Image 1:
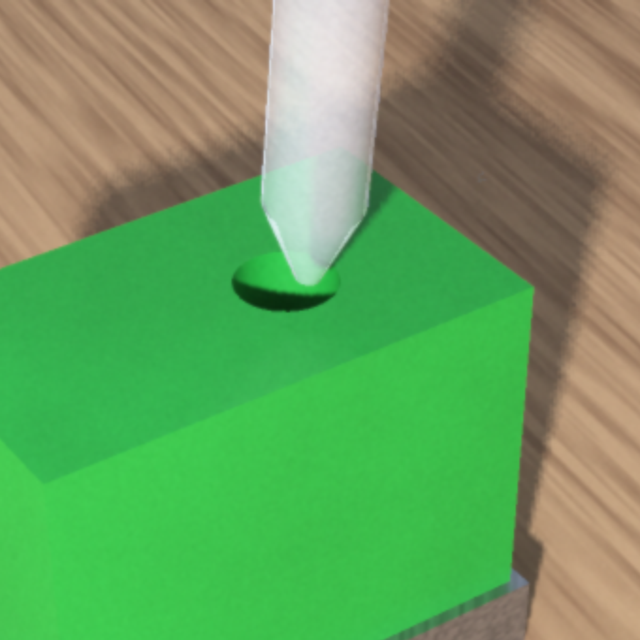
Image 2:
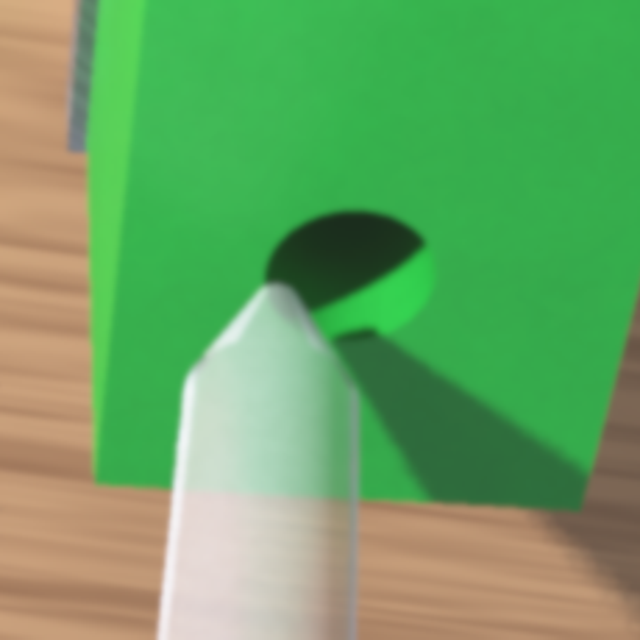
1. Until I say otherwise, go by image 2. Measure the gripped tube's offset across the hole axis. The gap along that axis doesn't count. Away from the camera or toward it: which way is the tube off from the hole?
toward

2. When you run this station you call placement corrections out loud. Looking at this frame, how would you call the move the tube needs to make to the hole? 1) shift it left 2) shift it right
2

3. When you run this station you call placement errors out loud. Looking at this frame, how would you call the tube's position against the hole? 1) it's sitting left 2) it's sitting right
1

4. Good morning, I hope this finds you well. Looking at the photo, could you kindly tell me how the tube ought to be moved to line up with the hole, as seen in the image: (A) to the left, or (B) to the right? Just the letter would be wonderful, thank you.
B

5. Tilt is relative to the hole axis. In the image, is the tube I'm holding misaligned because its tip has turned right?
Yes

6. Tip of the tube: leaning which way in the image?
Right

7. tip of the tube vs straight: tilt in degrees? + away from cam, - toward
+2.2°

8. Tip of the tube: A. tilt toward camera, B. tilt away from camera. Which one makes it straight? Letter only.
A

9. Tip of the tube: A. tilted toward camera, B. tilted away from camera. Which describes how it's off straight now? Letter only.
B
